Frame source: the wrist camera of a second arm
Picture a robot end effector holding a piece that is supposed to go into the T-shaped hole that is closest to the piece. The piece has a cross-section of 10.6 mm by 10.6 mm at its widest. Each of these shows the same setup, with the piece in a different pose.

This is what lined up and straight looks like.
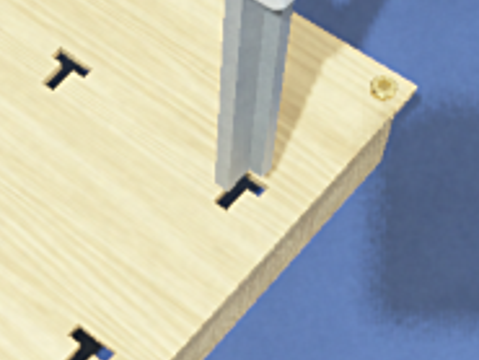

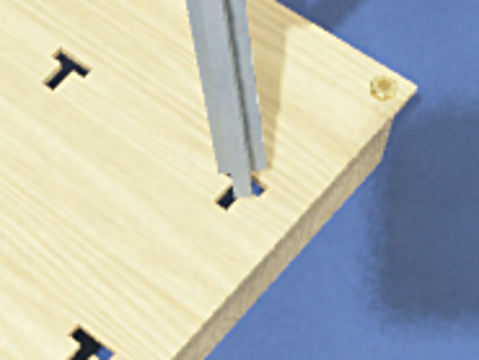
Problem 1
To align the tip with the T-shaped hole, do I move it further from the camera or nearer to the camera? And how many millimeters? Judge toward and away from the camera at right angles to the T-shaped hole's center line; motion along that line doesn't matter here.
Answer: Further, 1 mm

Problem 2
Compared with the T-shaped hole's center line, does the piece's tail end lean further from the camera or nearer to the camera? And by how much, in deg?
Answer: Further, 6°
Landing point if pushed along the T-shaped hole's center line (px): (241, 194)

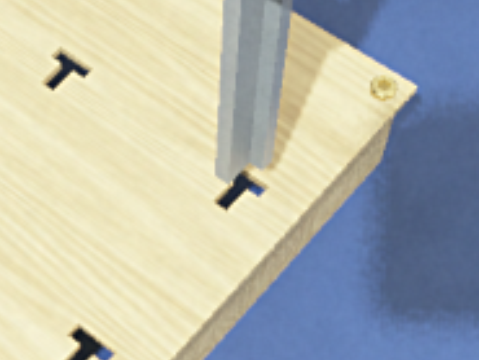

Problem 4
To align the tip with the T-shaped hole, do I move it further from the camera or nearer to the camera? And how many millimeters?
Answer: 0 mm

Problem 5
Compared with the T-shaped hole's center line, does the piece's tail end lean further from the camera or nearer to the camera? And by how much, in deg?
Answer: 0°
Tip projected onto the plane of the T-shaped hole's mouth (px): (234, 190)

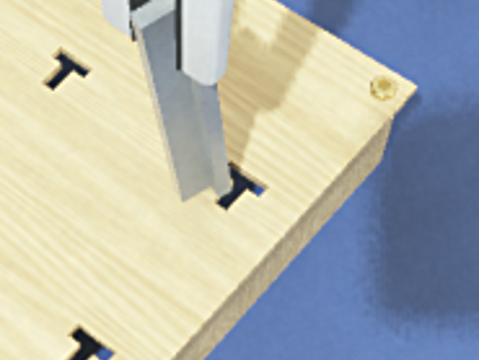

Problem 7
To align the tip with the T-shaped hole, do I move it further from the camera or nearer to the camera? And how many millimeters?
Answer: 0 mm

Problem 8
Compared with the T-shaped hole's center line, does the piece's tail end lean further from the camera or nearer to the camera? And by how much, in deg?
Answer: Nearer, 7°
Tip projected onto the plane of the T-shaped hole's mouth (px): (198, 187)
